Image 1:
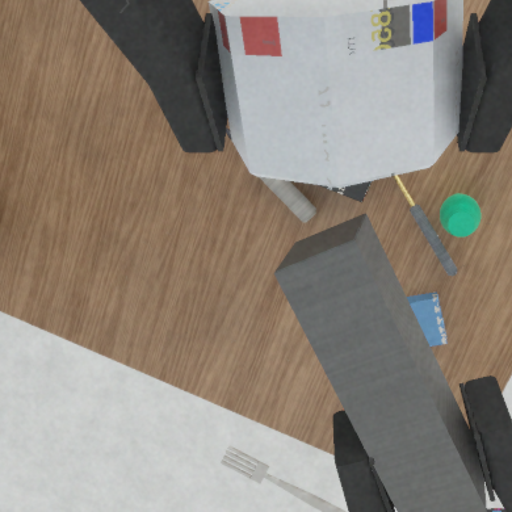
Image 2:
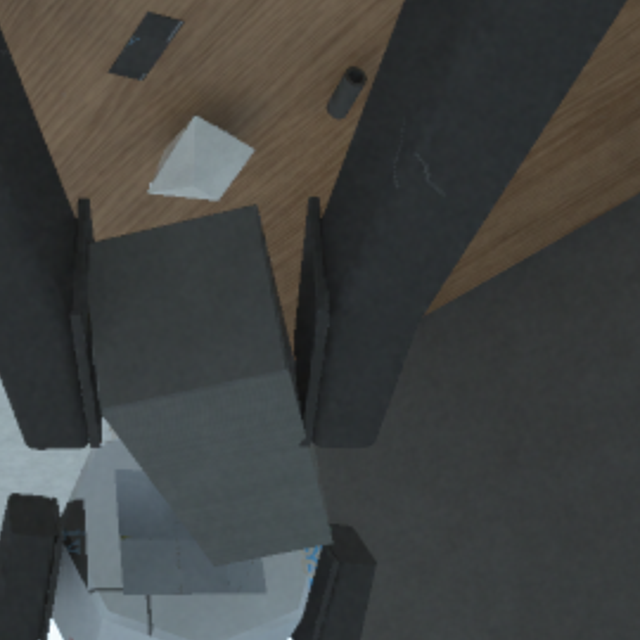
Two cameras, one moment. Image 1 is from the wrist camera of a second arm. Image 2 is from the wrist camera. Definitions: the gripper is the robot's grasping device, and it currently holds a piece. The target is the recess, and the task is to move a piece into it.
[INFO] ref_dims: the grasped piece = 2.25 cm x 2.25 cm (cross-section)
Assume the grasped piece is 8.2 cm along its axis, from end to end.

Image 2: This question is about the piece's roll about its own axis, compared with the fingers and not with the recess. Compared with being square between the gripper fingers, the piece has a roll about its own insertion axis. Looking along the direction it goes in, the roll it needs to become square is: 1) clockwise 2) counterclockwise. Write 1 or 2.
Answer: 1

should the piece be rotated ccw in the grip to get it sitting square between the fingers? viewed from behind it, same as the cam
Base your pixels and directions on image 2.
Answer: no

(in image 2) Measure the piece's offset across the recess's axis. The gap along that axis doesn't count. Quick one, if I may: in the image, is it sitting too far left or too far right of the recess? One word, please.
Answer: right

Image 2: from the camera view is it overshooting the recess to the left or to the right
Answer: to the right

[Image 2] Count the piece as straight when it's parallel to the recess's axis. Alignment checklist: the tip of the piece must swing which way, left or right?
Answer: left

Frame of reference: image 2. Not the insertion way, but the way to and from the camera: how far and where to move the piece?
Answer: 2.7 mm farther from the camera

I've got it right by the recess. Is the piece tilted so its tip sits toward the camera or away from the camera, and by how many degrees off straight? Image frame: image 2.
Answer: Tip away from the camera, 22°

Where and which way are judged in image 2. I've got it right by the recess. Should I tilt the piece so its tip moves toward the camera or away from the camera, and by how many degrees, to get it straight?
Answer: Tip toward the camera, 22°

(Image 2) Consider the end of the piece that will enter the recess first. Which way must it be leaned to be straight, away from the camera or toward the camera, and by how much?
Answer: Toward the camera, 22°

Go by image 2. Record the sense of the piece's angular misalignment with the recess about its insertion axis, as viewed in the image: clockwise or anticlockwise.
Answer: anticlockwise

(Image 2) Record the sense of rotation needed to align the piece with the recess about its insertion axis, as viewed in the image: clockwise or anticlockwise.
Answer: clockwise

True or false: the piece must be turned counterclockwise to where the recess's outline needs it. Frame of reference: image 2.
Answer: False
